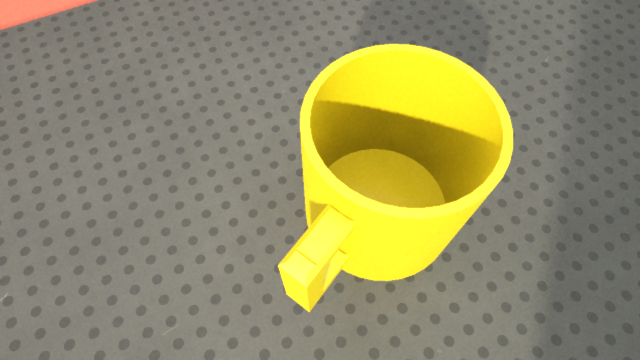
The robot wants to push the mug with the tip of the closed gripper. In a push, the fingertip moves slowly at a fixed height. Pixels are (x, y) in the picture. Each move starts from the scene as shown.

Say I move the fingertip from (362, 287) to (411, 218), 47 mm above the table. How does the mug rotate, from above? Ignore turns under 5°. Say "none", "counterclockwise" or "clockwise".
counterclockwise

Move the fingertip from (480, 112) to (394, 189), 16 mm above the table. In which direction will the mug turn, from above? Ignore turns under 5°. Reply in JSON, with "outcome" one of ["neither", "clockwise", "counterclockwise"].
{"outcome": "neither"}

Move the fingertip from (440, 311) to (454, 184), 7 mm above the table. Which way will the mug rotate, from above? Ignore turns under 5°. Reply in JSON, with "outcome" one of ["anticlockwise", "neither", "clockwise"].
{"outcome": "anticlockwise"}

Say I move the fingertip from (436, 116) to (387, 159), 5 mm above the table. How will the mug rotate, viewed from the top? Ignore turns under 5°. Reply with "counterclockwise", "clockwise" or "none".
counterclockwise

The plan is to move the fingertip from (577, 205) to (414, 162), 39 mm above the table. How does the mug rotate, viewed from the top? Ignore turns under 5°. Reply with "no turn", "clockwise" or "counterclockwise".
counterclockwise

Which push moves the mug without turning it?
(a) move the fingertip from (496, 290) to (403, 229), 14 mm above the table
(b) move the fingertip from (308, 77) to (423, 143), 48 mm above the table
(a)

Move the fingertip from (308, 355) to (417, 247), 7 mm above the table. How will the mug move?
It slides, and turns counterclockwise by about 20° (seen from above).
